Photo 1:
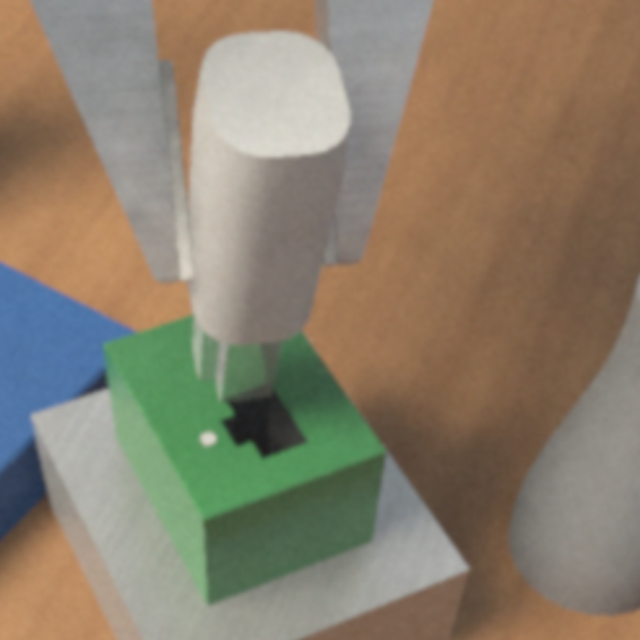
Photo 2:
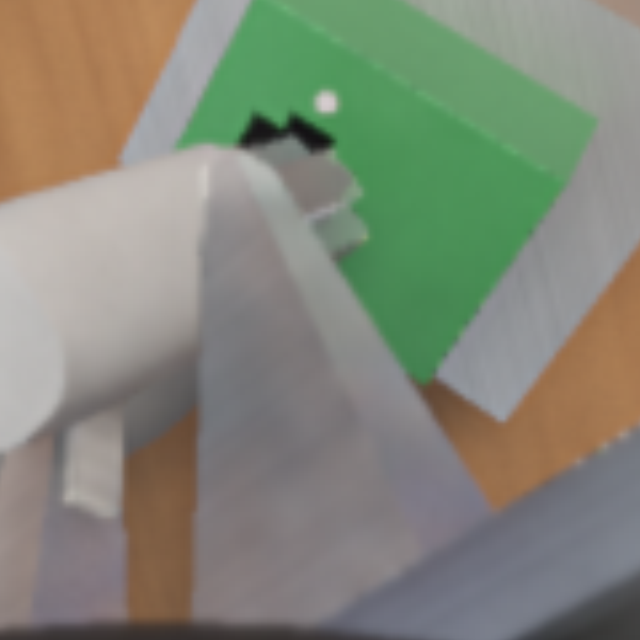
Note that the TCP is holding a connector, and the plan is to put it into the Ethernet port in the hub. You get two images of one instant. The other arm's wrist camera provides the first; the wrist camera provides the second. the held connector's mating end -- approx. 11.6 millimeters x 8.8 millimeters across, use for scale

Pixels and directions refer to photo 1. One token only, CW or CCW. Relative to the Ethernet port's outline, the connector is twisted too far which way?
CW
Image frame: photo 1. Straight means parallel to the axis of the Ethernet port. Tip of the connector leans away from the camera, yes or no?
Yes
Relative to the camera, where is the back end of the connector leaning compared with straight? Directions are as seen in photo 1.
Toward the camera
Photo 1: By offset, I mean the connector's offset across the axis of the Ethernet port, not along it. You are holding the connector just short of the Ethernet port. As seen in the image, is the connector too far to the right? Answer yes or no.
No
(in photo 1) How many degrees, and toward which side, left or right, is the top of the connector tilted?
5 degrees, right
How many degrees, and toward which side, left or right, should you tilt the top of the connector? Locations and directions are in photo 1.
5 degrees, left
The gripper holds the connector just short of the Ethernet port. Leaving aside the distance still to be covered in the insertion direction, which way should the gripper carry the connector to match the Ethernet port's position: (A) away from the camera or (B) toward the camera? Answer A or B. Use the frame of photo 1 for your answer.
B
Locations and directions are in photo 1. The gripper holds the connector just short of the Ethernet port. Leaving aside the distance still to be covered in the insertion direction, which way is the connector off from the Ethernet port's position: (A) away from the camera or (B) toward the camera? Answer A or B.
A
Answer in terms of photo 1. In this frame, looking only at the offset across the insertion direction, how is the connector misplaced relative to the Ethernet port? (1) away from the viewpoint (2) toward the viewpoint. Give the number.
1
